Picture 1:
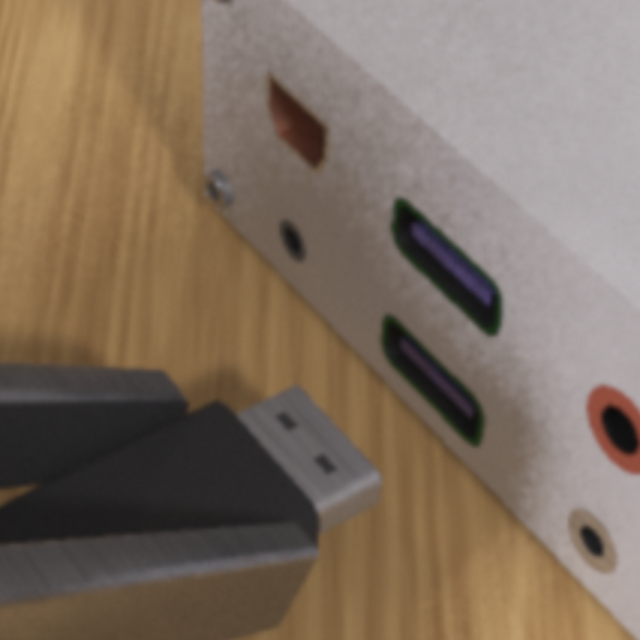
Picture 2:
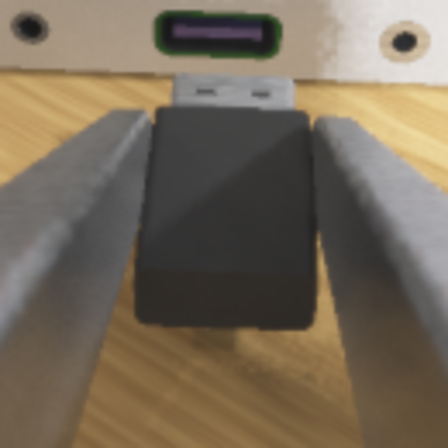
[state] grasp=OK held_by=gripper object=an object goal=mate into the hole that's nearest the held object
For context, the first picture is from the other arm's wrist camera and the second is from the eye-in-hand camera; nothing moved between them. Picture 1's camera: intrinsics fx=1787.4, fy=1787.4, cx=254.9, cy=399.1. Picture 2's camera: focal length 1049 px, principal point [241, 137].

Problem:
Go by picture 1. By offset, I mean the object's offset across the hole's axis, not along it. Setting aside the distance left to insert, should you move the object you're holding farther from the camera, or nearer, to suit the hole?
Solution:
Farther
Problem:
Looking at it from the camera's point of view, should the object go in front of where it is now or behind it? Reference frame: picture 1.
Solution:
behind
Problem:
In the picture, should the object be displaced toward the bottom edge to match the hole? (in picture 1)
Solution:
No
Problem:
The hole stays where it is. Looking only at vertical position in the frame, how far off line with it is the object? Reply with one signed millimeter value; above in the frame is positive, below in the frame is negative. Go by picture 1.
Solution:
-2 mm
